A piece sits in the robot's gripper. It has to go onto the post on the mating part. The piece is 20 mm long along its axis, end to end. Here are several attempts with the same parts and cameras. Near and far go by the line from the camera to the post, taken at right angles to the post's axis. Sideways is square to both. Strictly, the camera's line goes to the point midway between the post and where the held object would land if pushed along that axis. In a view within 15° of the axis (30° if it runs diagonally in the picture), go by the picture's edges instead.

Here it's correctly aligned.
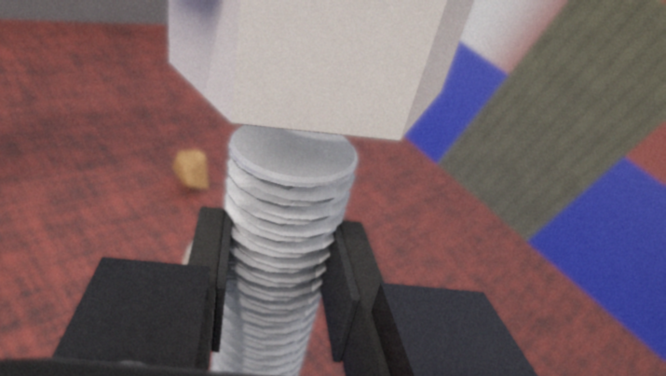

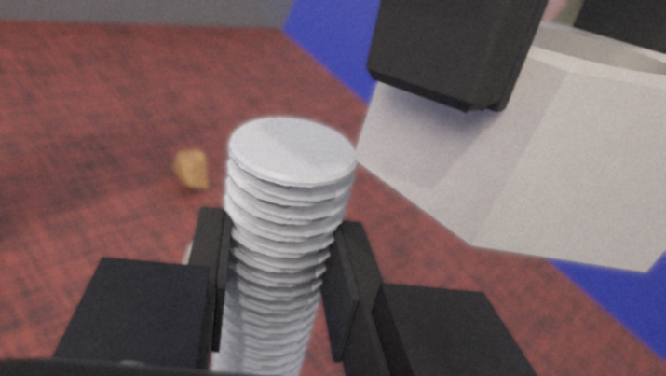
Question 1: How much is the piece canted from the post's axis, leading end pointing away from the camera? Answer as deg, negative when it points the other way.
-5
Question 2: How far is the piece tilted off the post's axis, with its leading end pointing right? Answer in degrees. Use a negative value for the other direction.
-2
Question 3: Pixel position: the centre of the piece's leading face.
[493, 182]
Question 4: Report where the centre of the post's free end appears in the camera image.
[294, 144]
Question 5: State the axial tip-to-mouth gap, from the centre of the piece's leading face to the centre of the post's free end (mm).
4.1

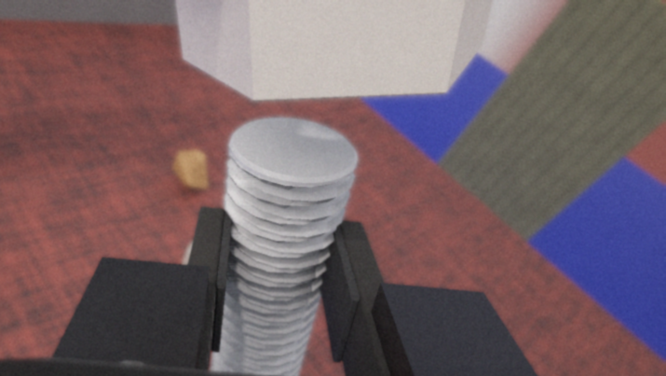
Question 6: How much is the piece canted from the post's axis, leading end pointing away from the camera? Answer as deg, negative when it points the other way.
-2
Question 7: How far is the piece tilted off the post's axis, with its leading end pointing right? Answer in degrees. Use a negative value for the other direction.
9
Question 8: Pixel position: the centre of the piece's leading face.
[330, 54]
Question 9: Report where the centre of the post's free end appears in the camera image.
[294, 144]
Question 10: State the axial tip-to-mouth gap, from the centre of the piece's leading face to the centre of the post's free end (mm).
17.0

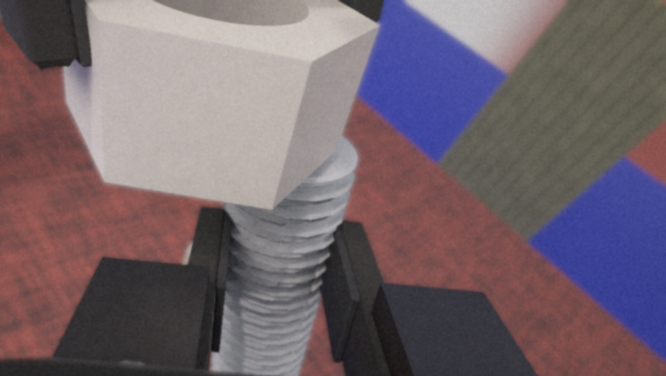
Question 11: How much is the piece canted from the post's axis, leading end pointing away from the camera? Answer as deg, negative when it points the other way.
2
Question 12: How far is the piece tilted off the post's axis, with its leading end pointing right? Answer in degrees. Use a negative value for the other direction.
-5
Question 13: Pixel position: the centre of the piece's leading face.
[204, 128]
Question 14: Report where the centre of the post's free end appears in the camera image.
[294, 144]
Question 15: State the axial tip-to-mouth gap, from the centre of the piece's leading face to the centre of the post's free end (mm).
3.8

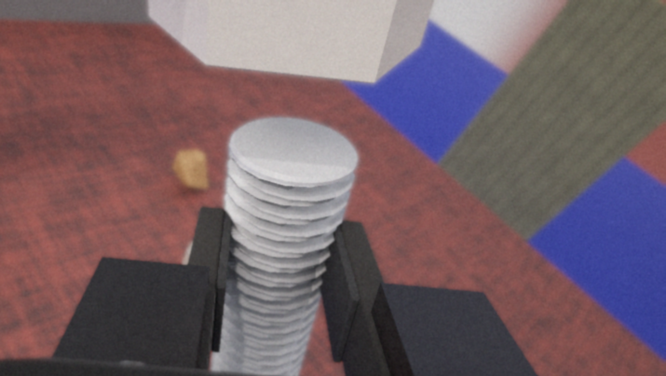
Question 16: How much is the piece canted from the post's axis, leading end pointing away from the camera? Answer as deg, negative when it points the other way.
0
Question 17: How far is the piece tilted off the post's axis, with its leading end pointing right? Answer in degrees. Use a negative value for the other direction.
0
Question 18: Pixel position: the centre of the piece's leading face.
[285, 33]
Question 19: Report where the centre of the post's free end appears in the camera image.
[294, 144]
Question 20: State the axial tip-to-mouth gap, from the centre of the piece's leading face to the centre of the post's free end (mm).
17.1

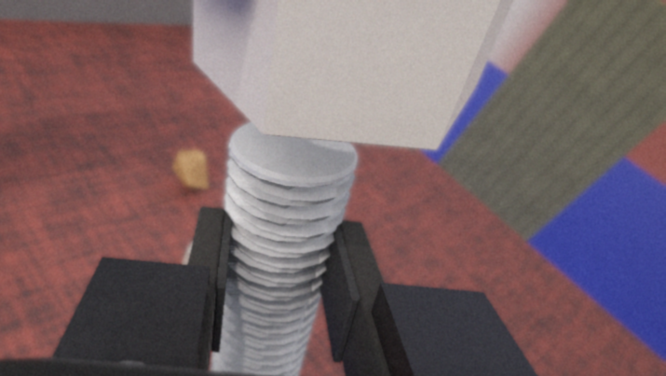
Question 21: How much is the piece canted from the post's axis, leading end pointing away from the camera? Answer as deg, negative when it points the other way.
4
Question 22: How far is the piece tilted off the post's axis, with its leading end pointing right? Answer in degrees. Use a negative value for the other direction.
0
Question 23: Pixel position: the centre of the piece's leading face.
[335, 76]
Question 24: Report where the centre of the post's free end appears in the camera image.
[294, 144]
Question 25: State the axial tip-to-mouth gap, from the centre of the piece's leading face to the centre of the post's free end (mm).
13.4

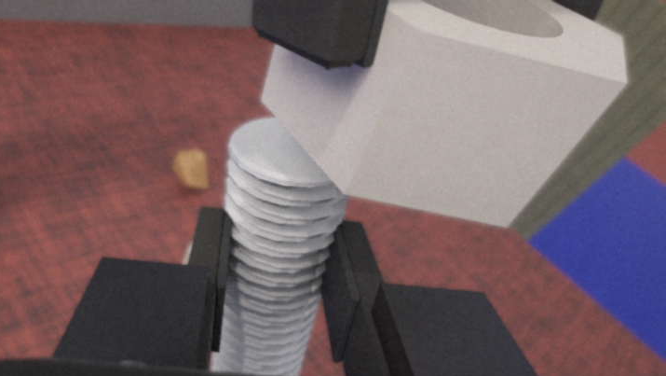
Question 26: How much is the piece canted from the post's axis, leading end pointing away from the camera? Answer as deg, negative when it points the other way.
3
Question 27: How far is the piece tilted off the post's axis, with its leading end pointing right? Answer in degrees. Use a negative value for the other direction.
-8
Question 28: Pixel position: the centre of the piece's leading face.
[397, 132]
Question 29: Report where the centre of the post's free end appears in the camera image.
[294, 144]
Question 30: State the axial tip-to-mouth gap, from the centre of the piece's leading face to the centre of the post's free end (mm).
7.7
